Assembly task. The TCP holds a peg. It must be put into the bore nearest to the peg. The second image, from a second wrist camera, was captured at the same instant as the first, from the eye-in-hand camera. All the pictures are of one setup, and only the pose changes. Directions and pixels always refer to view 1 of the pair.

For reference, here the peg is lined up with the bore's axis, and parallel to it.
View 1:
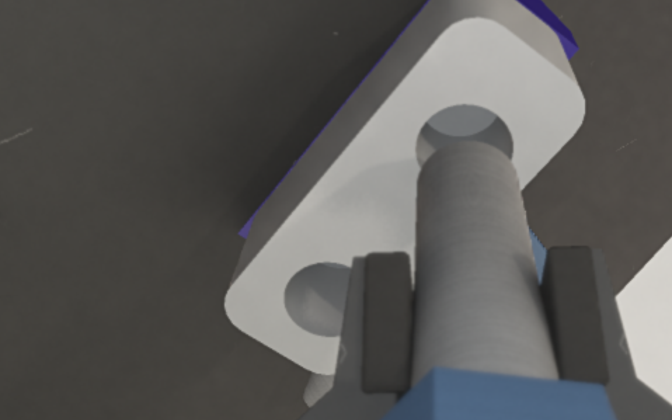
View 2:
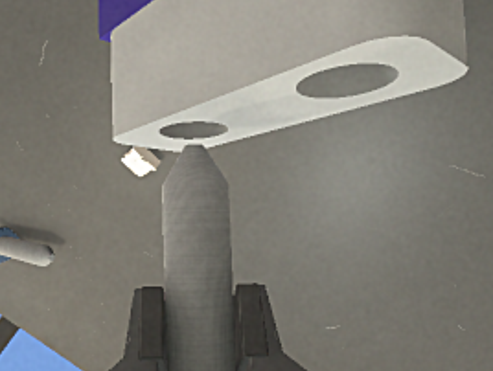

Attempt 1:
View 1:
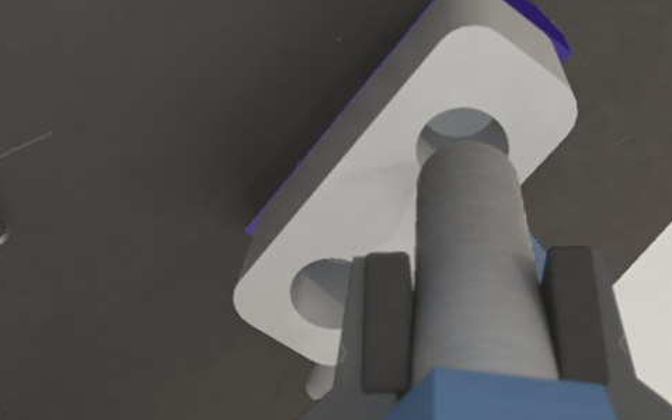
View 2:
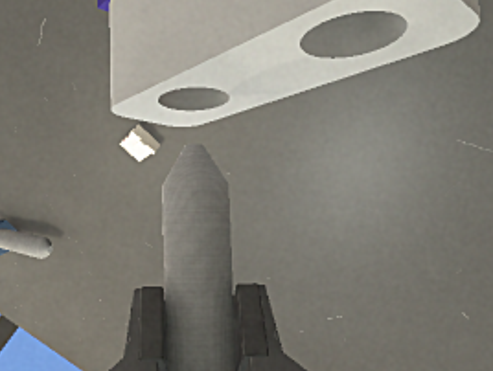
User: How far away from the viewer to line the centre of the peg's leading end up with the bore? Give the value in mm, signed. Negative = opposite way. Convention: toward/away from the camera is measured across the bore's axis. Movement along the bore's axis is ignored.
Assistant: 4

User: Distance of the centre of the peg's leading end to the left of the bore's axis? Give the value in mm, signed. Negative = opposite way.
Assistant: 0

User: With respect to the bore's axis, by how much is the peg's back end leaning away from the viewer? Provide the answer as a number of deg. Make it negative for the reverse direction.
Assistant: 0

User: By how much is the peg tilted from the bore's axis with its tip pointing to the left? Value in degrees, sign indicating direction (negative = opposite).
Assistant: 0

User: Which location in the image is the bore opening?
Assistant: (462, 150)

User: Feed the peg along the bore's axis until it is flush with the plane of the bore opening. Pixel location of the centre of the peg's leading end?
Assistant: (462, 132)

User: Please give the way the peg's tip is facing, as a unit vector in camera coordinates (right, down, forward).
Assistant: [-0.02, -0.41, 0.91]

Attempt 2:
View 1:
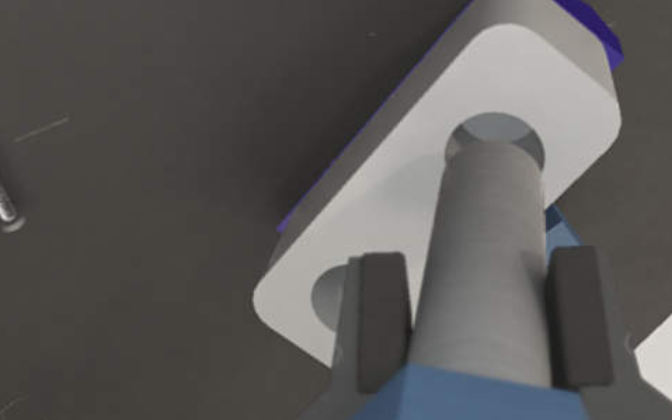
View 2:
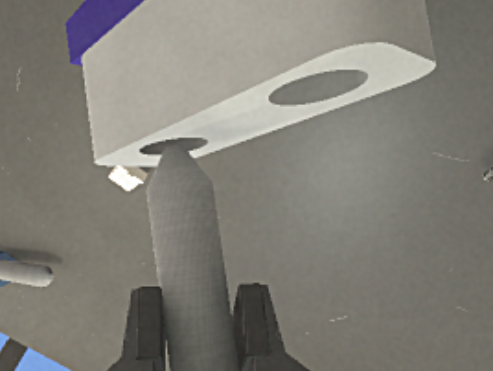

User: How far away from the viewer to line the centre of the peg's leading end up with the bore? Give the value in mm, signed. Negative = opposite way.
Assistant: 0

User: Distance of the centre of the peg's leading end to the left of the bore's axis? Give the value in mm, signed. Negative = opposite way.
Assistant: 0

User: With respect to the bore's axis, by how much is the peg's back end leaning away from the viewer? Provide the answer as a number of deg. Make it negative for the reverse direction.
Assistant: 0

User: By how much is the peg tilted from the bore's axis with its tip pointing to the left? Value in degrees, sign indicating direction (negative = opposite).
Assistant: 0

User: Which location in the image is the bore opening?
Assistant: (494, 157)

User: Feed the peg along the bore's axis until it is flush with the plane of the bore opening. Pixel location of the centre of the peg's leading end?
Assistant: (494, 157)

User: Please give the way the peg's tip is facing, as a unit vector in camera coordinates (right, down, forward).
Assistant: [0.09, -0.41, 0.91]
